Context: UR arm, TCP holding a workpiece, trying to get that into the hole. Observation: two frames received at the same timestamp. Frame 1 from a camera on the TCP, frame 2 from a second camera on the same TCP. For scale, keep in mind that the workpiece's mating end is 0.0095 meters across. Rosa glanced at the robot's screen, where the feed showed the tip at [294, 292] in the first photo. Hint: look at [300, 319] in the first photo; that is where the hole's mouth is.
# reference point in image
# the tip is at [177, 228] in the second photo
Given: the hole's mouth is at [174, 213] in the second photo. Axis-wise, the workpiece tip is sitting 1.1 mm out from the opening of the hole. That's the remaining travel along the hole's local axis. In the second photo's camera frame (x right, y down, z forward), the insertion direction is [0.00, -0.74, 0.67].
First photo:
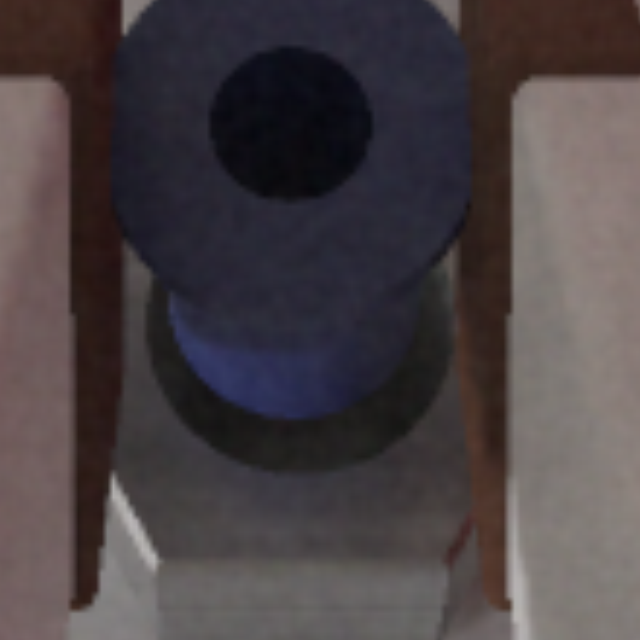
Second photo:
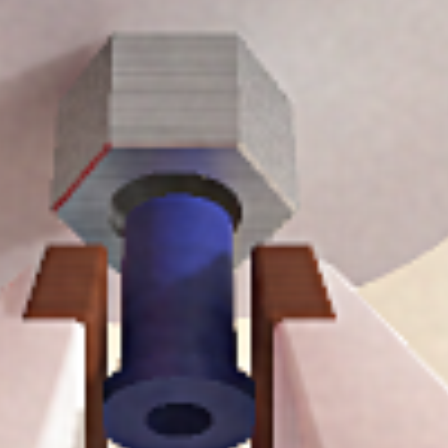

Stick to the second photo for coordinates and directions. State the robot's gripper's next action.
It's lined up and straight, so slide it straight in.
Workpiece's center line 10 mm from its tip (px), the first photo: [292, 207]
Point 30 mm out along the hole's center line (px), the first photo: [303, 24]
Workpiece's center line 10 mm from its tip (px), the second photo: [178, 326]
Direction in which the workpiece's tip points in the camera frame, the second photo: [-0.01, -0.74, 0.67]
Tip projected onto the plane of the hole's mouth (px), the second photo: [177, 218]
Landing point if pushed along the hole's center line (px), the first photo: [294, 301]
